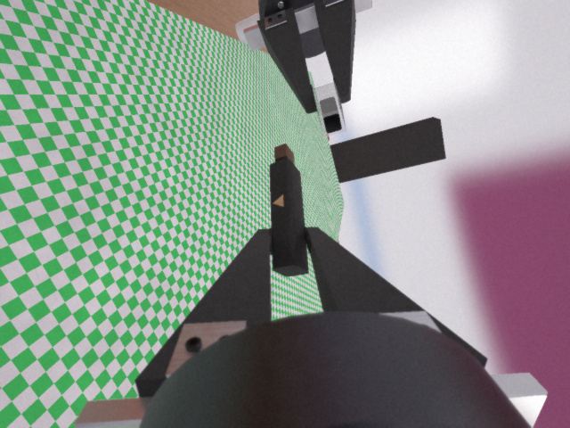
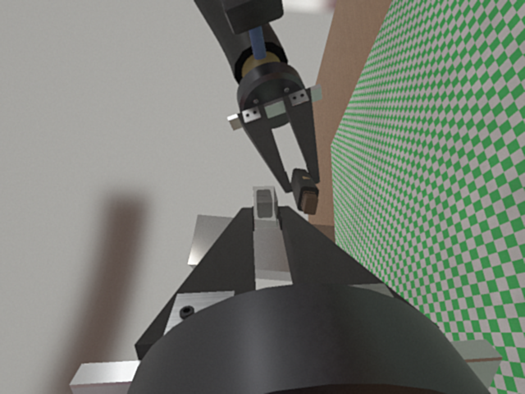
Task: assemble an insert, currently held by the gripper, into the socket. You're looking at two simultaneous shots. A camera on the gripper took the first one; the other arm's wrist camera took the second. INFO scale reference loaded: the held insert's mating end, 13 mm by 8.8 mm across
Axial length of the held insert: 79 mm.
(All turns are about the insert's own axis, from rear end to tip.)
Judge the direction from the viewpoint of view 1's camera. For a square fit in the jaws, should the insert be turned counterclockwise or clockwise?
clockwise

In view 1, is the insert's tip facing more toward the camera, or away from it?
away
